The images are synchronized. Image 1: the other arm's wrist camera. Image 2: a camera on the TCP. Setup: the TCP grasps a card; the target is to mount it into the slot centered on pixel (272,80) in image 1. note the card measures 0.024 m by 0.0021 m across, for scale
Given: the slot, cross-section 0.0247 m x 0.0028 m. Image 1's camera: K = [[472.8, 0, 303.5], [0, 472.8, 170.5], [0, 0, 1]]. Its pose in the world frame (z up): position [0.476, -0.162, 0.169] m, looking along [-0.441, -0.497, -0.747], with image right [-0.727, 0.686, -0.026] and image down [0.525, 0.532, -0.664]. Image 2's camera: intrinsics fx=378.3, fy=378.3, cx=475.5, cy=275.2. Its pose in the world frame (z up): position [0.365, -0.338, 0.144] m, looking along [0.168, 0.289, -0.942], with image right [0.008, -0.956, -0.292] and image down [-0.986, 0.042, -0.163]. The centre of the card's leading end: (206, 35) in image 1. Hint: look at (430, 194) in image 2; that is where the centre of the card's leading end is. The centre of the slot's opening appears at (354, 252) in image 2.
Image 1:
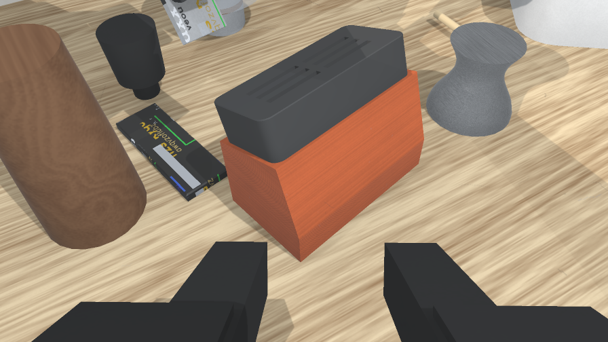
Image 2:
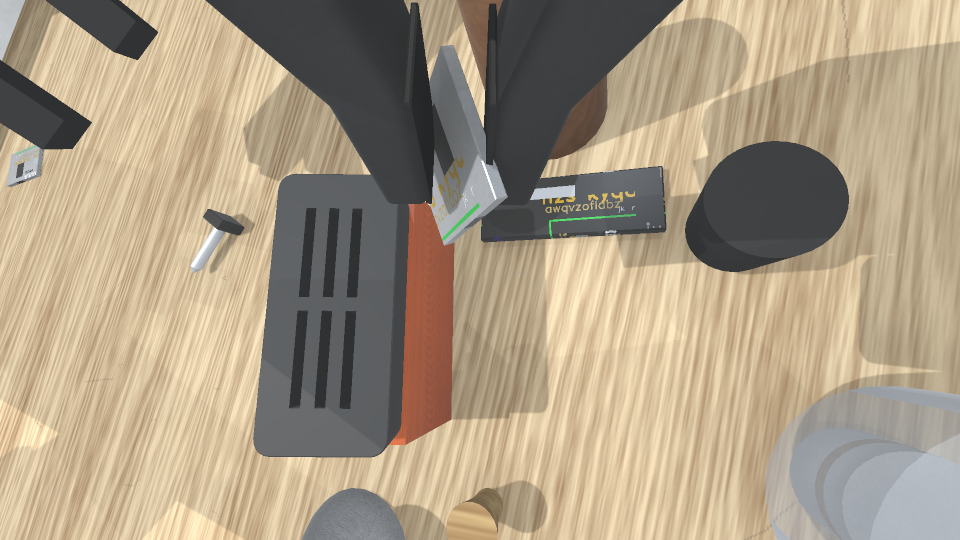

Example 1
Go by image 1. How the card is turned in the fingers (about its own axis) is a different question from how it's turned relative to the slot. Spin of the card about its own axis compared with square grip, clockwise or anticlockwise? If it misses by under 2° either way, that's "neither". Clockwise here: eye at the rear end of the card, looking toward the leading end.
Anticlockwise
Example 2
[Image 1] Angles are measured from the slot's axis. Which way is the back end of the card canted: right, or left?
It's canted left.
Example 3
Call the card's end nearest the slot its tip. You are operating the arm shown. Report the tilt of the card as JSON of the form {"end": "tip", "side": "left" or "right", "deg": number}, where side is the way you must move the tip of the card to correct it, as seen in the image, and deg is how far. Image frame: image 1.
{"end": "tip", "side": "left", "deg": 7}
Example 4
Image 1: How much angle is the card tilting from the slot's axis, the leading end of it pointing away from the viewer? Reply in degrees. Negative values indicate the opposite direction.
-16
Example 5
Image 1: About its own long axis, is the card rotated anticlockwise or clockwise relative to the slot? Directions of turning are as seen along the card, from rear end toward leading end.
Anticlockwise
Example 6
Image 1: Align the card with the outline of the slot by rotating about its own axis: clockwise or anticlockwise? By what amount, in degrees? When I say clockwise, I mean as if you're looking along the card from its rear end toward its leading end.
Clockwise, 21°
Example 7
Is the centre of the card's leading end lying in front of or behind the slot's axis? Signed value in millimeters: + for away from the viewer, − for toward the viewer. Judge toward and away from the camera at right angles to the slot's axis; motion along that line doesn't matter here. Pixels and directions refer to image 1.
15
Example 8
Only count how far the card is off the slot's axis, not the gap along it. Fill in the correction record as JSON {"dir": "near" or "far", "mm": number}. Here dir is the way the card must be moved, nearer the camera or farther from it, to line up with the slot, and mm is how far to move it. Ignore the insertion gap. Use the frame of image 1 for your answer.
{"dir": "near", "mm": 15}
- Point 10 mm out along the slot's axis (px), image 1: (265, 55)
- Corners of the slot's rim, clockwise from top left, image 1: (245, 94), (294, 65), (299, 66), (249, 95)
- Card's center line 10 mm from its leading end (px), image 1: (193, 9)
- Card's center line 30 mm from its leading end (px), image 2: (470, 127)
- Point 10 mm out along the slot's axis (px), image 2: (342, 242)
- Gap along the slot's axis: 19 mm
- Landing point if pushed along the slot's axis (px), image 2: (438, 220)
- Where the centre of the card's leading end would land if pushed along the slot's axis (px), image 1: (222, 80)
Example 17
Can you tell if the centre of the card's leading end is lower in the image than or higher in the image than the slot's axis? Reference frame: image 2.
Higher
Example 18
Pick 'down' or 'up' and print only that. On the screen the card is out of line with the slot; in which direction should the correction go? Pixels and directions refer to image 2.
down
